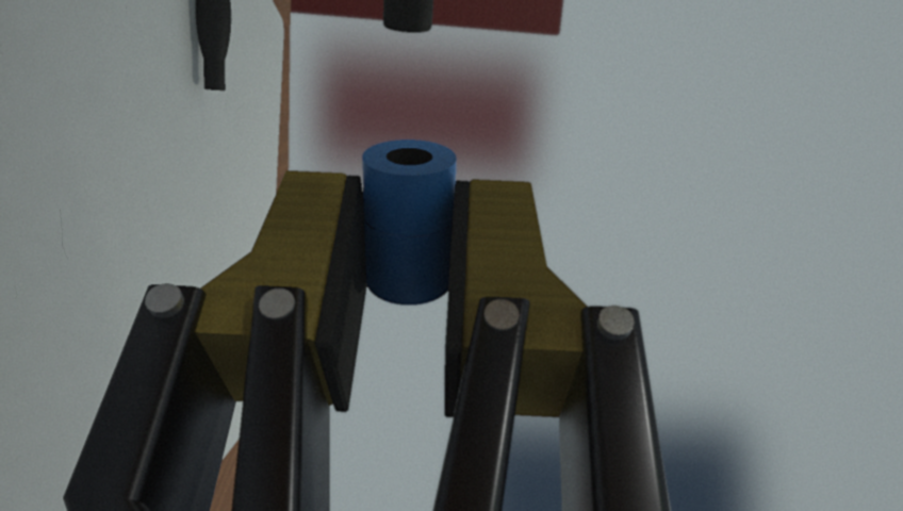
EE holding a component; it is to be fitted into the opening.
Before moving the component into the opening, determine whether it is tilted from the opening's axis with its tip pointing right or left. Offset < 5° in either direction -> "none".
none

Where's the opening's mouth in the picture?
(409, 156)

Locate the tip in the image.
(407, 27)

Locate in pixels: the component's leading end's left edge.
(382, 25)

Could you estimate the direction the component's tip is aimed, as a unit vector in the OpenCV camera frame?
[-0.08, 0.86, 0.51]

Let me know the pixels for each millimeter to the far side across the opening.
2.4

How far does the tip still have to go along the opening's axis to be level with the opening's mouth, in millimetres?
19.6 mm

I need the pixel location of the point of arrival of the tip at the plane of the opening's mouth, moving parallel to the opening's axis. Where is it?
(407, 153)

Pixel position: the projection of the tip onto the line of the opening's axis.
(409, 29)
